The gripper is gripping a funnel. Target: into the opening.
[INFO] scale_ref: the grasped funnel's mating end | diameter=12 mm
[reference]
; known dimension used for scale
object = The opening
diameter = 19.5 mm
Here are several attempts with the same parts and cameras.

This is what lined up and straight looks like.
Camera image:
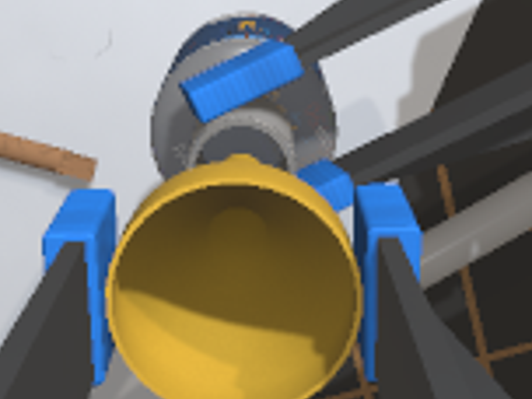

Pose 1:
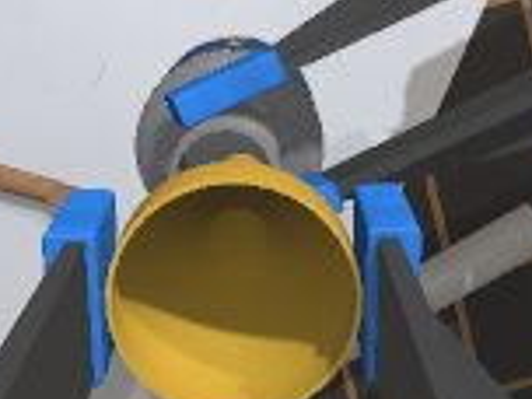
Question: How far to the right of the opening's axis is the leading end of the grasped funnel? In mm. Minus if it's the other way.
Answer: 3.4
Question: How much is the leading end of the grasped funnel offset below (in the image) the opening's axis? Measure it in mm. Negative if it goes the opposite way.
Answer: -0.3
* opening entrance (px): (224, 177)
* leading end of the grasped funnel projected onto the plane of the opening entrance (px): (241, 176)

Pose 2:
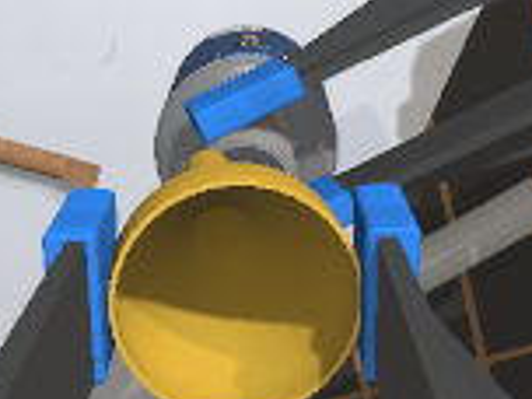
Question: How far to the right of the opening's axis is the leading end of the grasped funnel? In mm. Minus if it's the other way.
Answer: -7.4
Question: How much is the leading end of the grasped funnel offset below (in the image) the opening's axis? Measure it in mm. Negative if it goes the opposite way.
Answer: -5.8
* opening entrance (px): (244, 192)
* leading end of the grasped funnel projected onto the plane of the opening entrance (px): (208, 165)

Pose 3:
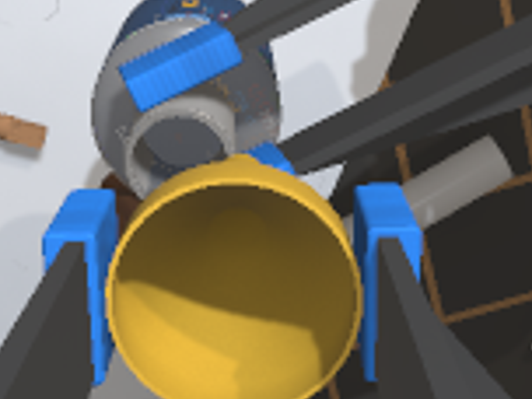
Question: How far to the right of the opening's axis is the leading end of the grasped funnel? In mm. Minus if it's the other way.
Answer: 12.5
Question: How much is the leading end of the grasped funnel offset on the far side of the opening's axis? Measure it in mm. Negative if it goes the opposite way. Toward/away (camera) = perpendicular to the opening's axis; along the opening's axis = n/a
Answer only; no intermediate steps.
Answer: 2.0
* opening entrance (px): (179, 163)
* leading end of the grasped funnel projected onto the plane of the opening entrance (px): (240, 176)

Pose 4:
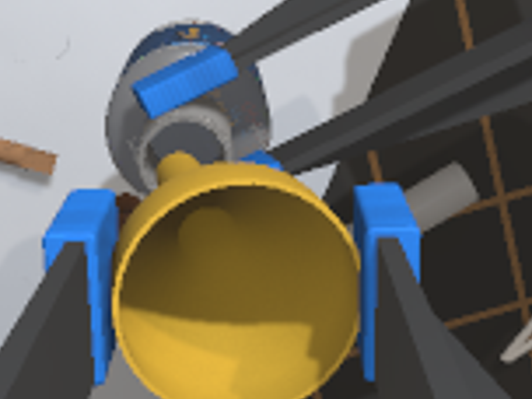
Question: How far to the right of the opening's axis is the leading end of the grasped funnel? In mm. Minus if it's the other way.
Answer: -0.3
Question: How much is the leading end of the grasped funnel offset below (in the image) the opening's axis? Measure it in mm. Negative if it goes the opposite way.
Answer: -6.6
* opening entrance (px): (185, 161)
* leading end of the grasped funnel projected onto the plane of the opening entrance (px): (183, 134)

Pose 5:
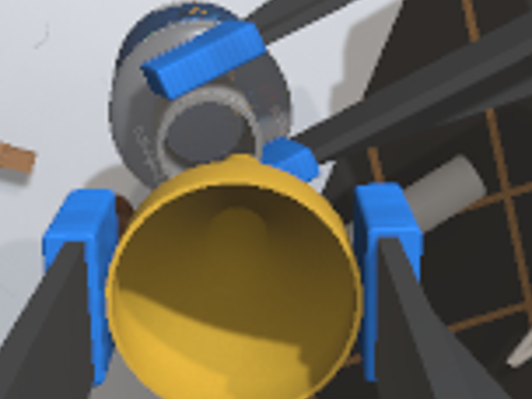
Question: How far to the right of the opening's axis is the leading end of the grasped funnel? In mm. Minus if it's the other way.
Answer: 5.7
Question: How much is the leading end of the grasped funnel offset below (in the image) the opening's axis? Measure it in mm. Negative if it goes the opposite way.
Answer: 3.6
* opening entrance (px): (209, 147)
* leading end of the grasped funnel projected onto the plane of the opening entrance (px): (236, 163)

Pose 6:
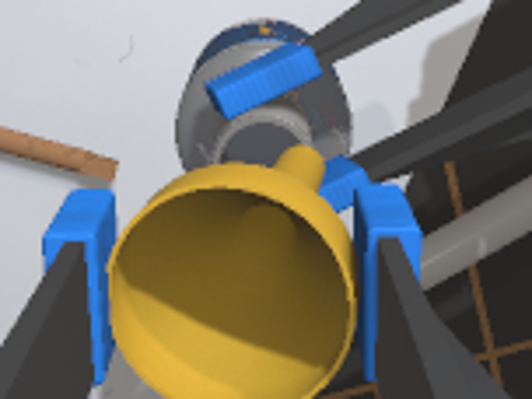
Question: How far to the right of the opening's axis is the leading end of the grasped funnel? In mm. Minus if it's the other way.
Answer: 7.6
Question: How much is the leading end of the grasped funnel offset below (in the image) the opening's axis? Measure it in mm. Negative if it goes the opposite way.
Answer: -4.1
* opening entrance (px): (263, 166)
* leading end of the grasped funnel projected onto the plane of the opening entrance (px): (298, 148)

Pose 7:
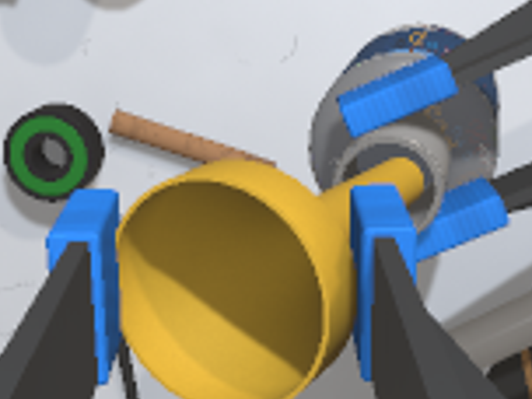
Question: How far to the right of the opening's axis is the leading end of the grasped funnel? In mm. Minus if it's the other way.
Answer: 3.2
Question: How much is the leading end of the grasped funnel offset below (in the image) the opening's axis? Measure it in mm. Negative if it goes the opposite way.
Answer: -4.0
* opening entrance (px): (387, 189)
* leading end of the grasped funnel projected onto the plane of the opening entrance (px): (404, 171)
